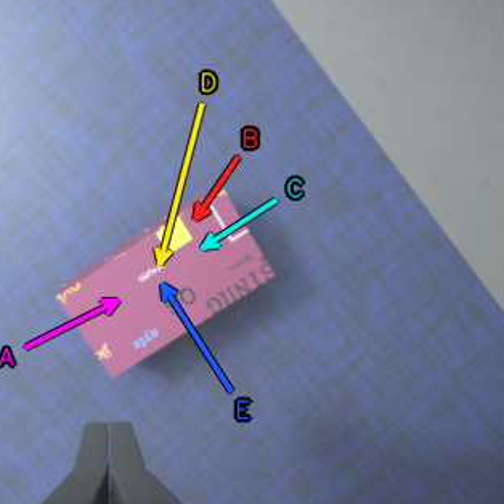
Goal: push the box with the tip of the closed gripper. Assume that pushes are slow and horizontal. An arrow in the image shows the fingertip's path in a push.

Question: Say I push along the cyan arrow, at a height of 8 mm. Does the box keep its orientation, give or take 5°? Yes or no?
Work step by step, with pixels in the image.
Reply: The push goes from (275, 200) to (203, 247).
In the image, it goes mostly left.
The center of mass is at (160, 280). Projected to the push's height, it's at (157, 277).
The push's line passes through the center of mass.
Pushing left, through the center of mass, slides it with almost no turn.
Answer: Yes
